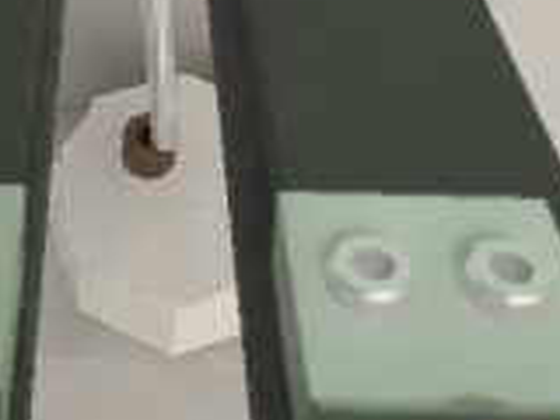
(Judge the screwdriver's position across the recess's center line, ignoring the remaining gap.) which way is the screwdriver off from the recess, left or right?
right
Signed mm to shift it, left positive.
3.0 mm
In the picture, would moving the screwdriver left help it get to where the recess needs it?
Yes
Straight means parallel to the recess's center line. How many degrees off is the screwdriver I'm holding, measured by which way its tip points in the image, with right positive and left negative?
5°
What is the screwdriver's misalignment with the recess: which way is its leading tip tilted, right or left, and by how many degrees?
Right, 5 degrees
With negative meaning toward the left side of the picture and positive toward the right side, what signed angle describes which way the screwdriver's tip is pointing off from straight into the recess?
+5°
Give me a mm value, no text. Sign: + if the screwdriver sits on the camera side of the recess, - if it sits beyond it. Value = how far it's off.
6.6
